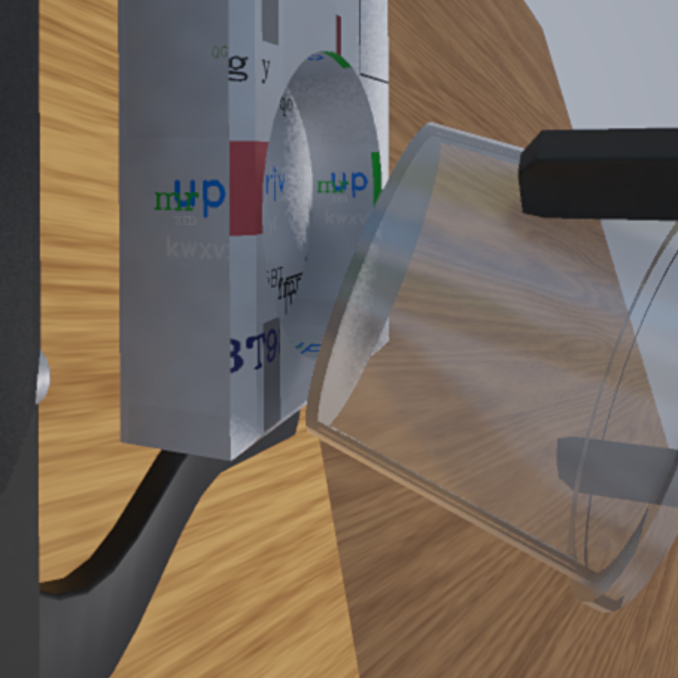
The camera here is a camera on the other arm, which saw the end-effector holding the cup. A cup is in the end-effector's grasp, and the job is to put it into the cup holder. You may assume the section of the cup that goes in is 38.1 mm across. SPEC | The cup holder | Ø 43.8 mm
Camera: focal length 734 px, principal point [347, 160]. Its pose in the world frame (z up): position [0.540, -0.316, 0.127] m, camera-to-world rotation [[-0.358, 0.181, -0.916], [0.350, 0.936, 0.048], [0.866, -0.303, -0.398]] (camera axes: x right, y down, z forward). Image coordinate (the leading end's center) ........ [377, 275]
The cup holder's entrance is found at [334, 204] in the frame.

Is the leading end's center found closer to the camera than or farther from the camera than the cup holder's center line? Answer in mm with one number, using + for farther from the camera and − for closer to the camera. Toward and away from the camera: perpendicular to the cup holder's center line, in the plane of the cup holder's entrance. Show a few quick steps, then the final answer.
Leading end at [377, 275], cup holder at [334, 204]
Gap along the axis ≈ 11.9 mm
Pushed straight in, it lands at [286, 270]
Its miss has a component of 45.2 px closer to the camera
Scale that way ≈ 3.05 px/mm
Offset = 45.2 / 3.05 = 14.8 mm
Answer: -14.8

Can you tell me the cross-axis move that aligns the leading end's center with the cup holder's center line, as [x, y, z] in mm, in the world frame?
[-16.8, -4.1, 1.3]

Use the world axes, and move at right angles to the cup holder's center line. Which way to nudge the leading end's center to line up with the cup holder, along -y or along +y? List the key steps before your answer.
Move down in the image ≈ -9.0 mm, along [0.29, 0.91, -0.29]
Move farther from the camera ≈ 14.8 mm, along [-0.96, 0.27, -0.09]
y: -9.0 × 0.91 + 14.8 × 0.27 = -4.2 mm
Answer: -y

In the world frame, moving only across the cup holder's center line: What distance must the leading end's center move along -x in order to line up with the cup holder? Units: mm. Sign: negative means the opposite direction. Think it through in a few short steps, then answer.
Move down in the image ≈ -9.0 mm, along [0.29, 0.91, -0.29]
Move farther from the camera ≈ 14.8 mm, along [-0.96, 0.27, -0.09]
x: -9.0 × 0.29 + 14.8 × -0.96 = -16.8 mm
Answer: +16.8

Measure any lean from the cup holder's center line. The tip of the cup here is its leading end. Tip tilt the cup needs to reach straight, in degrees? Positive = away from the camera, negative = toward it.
+9°

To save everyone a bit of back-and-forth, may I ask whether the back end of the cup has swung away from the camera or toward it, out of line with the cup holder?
Away

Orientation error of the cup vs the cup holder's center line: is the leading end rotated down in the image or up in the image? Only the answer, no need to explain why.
Up

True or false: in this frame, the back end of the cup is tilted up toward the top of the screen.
False

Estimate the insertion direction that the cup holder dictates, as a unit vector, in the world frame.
[0.00, -0.30, -0.95]
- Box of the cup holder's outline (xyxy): [263, 50, 382, 360]
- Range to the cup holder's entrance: 10.6 cm
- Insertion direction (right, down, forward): [-0.93, 0.00, 0.36]
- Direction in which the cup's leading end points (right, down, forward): [-0.91, -0.34, 0.24]
